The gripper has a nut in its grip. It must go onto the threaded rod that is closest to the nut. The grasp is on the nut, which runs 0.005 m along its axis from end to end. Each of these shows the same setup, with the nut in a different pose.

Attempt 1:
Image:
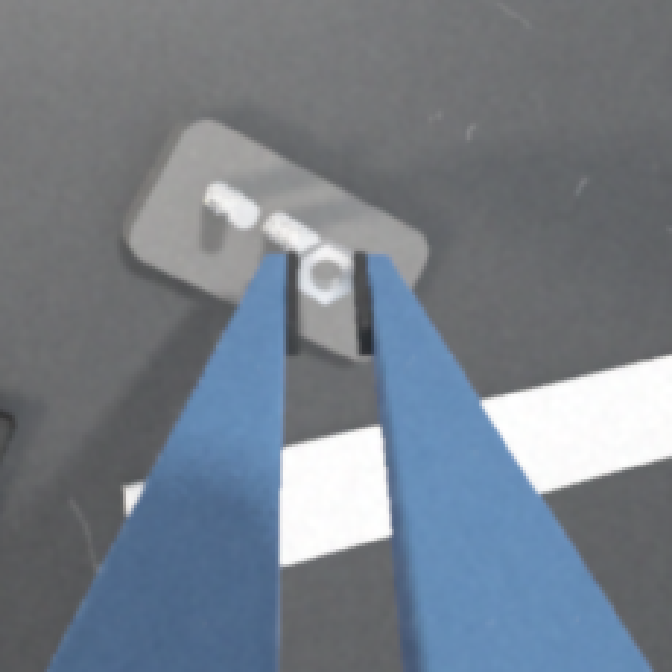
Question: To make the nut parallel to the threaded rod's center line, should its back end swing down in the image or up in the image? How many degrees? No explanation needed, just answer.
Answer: Up, 5.5°
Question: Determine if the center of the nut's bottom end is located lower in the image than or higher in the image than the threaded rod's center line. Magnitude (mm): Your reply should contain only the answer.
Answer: Lower, 1 mm
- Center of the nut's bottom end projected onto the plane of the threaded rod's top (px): (303, 251)

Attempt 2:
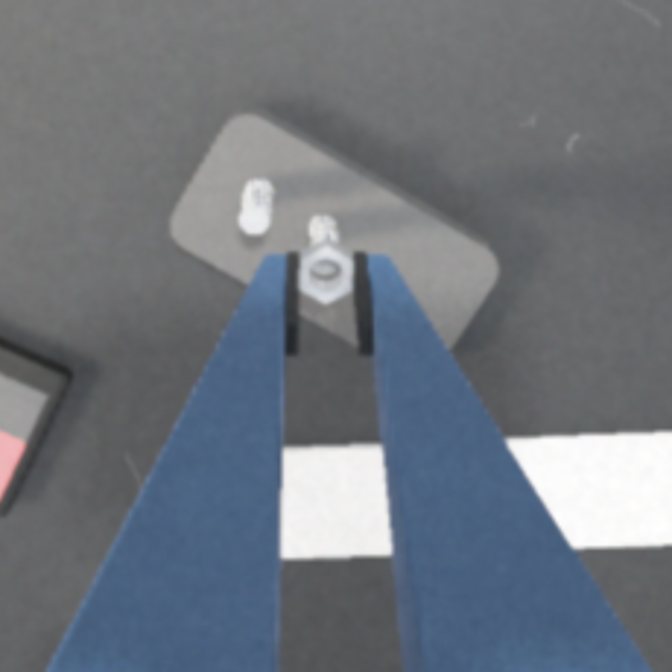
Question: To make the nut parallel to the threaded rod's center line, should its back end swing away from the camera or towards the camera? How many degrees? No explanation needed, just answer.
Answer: 0.0°
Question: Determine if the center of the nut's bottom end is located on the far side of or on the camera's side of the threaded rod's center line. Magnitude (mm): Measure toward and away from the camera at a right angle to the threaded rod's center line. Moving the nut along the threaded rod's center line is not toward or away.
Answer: 0 mm
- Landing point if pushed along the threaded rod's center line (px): (325, 260)
